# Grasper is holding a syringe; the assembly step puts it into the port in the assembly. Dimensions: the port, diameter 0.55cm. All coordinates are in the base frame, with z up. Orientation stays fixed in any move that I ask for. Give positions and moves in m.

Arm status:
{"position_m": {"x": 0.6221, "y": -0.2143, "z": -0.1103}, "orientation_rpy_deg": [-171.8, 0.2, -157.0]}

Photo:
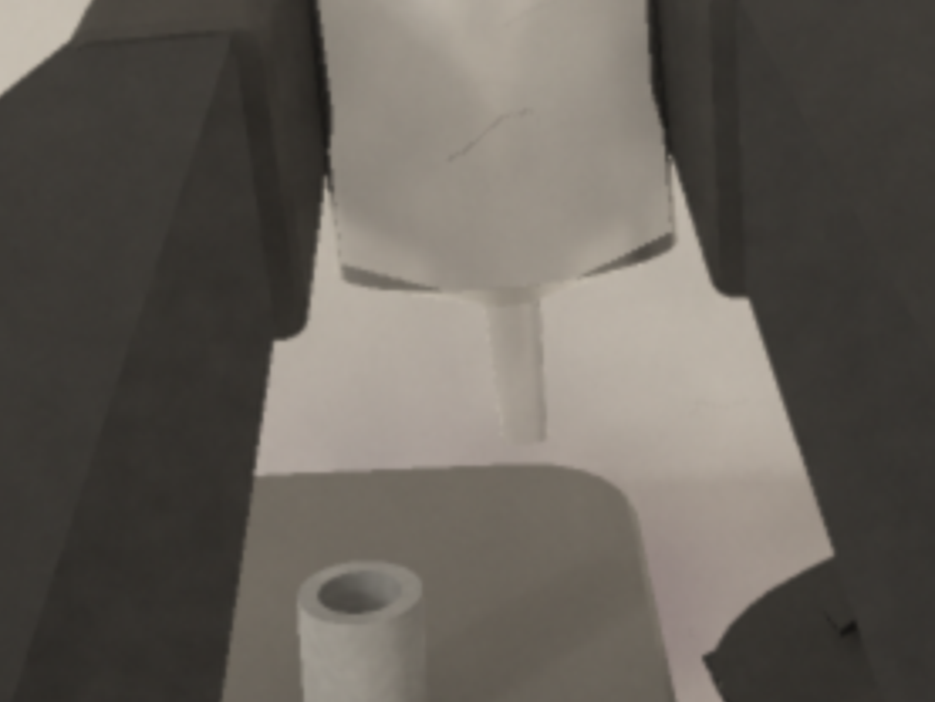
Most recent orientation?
[-171.8, 0.2, -157.0]
